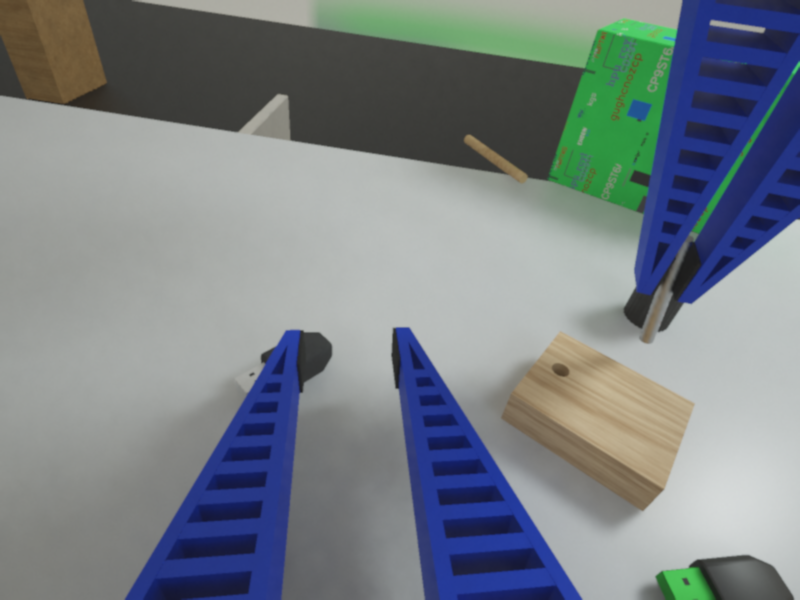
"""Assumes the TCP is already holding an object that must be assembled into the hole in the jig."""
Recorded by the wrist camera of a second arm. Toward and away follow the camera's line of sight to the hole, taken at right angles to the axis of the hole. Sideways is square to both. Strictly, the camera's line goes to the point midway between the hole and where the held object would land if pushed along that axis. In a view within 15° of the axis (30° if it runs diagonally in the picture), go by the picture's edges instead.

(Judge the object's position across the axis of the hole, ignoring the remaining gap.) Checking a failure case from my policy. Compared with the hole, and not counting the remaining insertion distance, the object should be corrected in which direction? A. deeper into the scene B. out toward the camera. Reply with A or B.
B
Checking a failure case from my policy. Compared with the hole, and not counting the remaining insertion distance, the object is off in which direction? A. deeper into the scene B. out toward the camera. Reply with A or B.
A
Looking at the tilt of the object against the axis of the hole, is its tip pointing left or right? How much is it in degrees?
Right, 8°
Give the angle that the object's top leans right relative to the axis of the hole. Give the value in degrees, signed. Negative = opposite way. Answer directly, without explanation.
-8
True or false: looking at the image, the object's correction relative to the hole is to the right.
False
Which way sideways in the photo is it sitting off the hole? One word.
right
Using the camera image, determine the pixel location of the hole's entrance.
(560,369)
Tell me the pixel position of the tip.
(646,339)
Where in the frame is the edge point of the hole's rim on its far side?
(564,364)
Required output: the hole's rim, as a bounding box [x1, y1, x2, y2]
[551, 363, 569, 376]
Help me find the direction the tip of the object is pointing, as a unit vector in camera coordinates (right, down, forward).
[0.05, 0.78, 0.63]
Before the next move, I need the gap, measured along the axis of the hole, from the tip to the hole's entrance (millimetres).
7.4 mm
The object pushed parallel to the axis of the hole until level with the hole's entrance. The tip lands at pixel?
(638,352)
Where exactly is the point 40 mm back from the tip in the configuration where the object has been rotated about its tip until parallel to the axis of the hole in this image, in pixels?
(699,255)
